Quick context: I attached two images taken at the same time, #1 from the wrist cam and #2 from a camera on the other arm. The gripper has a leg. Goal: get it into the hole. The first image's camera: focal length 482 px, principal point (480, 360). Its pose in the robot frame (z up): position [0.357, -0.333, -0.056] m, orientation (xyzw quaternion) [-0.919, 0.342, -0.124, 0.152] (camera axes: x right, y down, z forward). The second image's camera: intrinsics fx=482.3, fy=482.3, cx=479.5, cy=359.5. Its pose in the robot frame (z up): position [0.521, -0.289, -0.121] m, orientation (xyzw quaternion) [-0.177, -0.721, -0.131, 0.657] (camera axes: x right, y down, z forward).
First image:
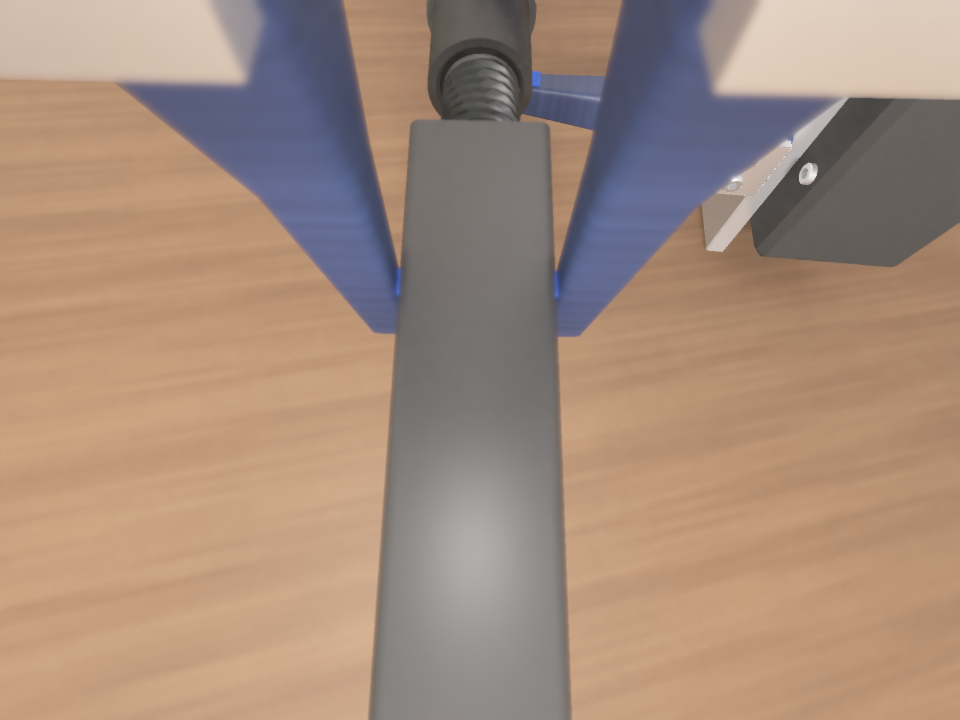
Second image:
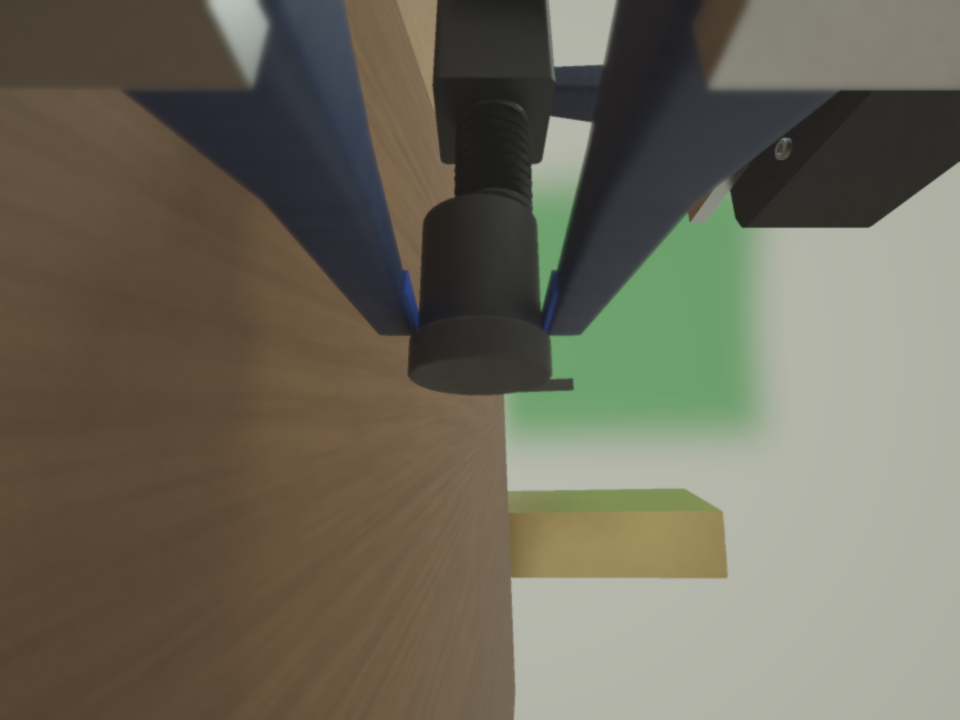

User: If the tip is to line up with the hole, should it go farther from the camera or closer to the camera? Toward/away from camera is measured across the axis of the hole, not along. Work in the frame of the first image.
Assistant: Farther
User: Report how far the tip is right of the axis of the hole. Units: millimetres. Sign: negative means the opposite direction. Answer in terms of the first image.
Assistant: 0
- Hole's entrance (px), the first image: (480, 90)
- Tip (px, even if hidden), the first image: (480, 88)
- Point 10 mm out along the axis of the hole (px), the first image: (479, 125)
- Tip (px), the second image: (493, 217)
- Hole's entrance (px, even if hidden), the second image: (479, 229)
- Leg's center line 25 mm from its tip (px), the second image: (492, 116)
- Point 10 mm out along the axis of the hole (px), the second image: (479, 186)
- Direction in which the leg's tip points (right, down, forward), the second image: [0.00, 0.95, -0.31]
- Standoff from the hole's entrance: 3 mm
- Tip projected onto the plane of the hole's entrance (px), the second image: (493, 229)
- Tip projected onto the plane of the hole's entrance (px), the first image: (481, 78)
